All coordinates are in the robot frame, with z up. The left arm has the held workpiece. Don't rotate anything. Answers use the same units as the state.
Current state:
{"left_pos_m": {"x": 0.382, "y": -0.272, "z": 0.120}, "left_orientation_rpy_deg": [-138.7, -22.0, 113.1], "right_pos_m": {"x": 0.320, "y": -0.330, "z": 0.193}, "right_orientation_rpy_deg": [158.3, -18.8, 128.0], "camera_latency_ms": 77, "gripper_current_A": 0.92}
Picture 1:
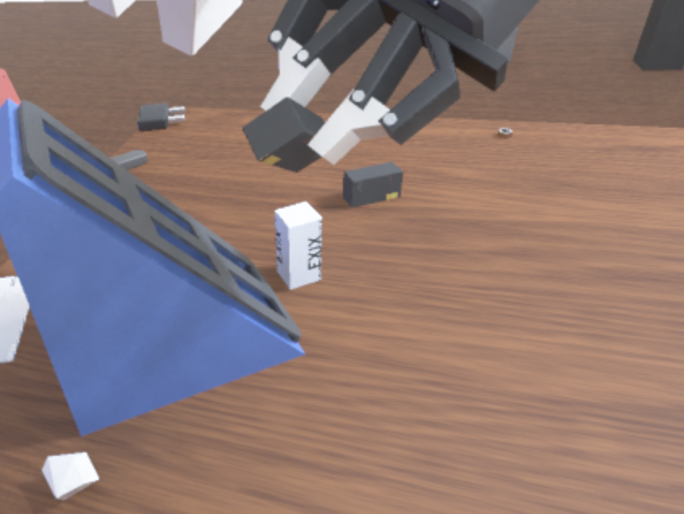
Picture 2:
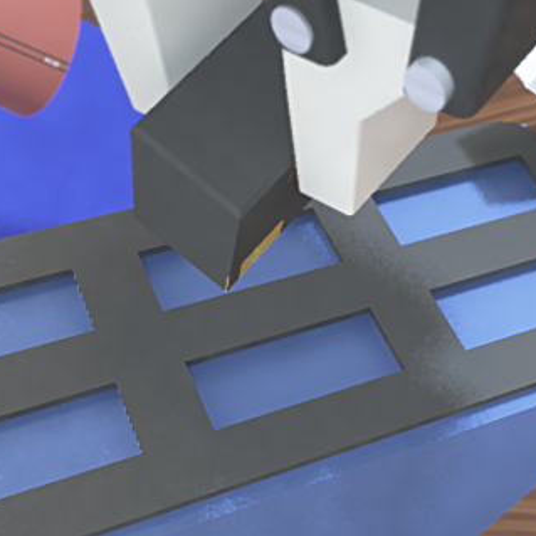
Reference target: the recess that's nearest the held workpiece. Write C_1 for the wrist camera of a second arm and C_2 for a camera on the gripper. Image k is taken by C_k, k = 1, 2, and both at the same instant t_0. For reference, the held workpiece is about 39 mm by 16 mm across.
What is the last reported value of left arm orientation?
[-138.7, -22.0, 113.1]
